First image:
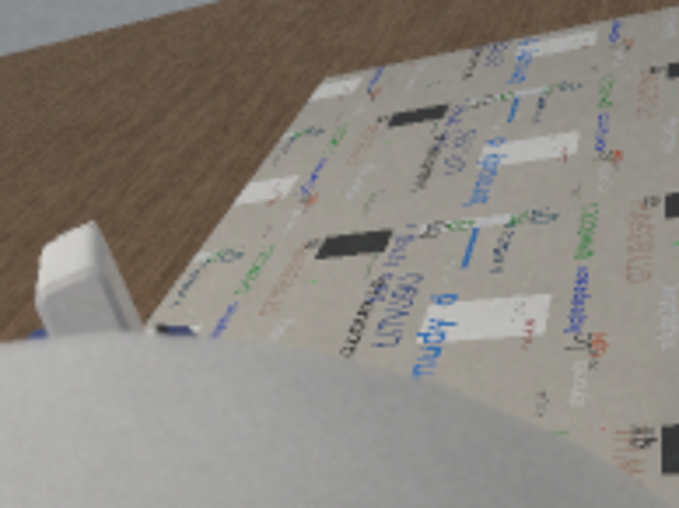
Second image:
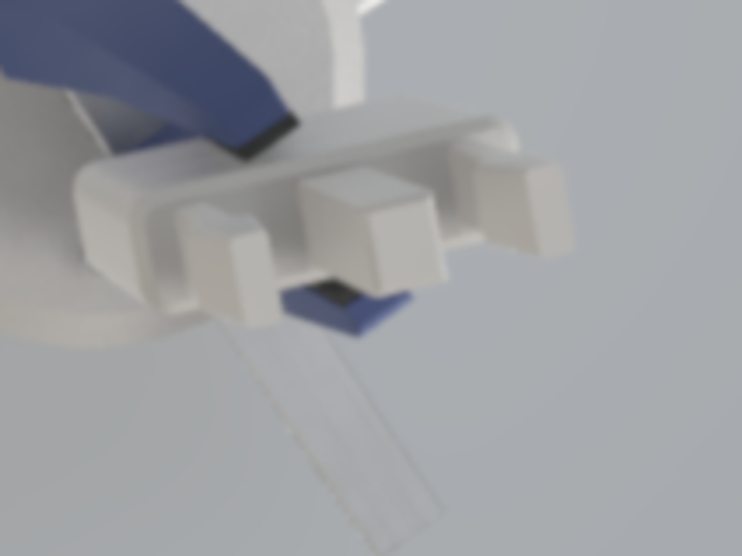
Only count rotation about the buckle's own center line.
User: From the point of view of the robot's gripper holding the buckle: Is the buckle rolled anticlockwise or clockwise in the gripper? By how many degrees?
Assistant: anticlockwise, 22.8°
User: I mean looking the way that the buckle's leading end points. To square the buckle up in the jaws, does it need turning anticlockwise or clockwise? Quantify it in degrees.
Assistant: clockwise, 22.8°
